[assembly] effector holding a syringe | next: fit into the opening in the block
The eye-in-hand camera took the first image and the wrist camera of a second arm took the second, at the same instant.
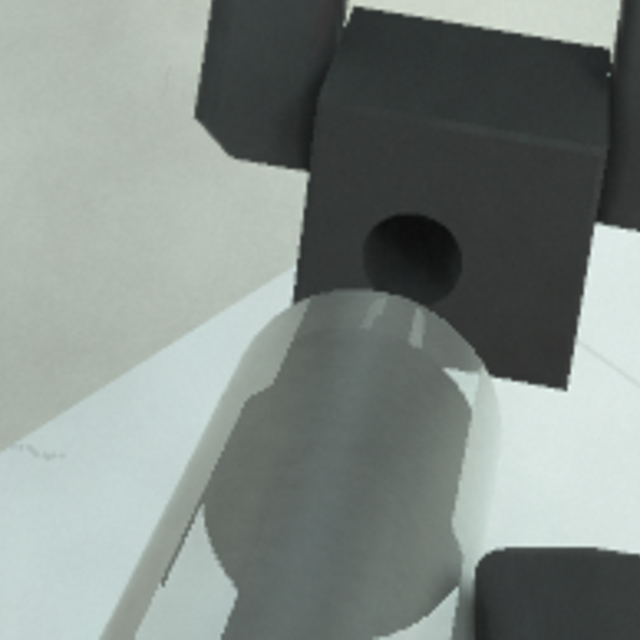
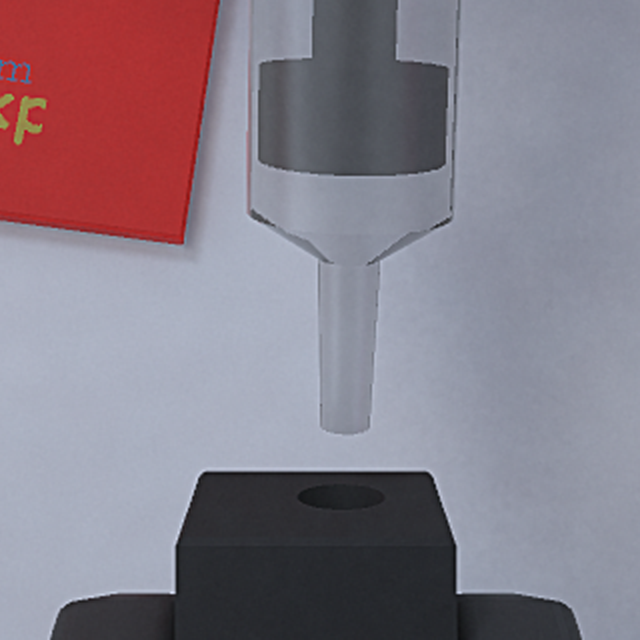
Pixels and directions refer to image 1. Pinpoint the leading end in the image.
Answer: (394, 323)

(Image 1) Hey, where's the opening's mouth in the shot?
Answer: (412, 260)

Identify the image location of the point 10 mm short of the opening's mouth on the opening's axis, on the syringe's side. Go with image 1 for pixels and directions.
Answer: (392, 346)

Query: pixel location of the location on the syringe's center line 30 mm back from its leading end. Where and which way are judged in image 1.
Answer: (315, 576)

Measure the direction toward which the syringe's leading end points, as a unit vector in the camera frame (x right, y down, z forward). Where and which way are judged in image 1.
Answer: [0.18, -0.09, 0.98]

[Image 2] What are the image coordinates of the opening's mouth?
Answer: (341, 496)

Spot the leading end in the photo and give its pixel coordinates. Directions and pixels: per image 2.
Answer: (345, 425)

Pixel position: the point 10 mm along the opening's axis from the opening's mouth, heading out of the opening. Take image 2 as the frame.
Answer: (341, 340)

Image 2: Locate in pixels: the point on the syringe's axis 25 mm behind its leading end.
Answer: (354, 43)

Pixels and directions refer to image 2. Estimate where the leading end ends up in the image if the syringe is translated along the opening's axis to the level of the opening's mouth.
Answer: (345, 488)

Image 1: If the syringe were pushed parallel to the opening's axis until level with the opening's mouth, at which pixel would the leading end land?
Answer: (402, 289)

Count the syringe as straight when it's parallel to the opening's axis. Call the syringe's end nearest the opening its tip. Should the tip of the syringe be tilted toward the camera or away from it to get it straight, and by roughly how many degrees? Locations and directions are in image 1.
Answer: Toward the camera, 8°

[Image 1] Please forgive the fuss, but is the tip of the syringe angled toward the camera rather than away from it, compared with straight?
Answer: No

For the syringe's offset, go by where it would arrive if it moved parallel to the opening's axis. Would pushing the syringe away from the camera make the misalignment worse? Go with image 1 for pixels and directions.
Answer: Yes

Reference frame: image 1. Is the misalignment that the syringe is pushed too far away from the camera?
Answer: Yes

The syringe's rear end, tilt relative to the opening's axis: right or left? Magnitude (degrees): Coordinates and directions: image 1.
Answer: left, 2°

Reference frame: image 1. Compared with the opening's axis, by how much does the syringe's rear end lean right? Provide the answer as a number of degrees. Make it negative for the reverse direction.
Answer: -2

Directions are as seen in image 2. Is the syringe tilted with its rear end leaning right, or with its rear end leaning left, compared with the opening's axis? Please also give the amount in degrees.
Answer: right, 1°

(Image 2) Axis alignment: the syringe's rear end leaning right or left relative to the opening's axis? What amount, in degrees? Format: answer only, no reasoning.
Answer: right, 1°
